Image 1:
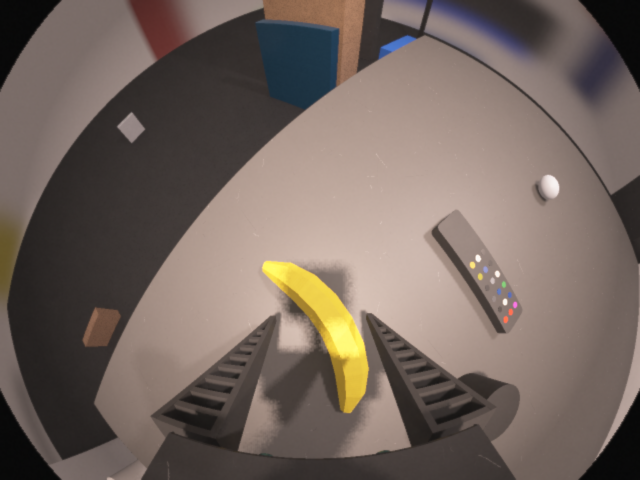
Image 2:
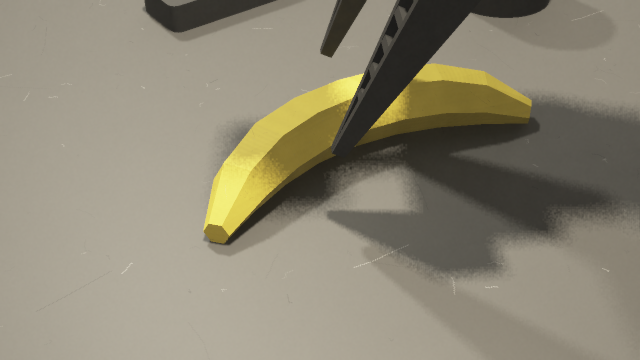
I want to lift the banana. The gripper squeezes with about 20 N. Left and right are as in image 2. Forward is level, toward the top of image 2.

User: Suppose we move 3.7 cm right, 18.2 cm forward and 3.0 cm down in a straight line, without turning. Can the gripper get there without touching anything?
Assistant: No
